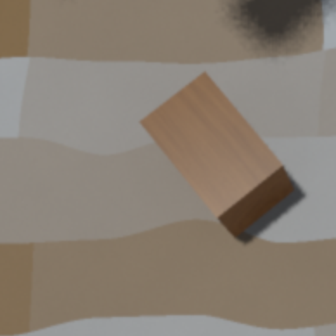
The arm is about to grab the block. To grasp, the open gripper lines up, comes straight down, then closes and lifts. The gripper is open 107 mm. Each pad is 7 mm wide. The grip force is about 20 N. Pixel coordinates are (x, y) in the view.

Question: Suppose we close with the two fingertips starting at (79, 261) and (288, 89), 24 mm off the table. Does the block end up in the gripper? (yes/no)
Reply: yes
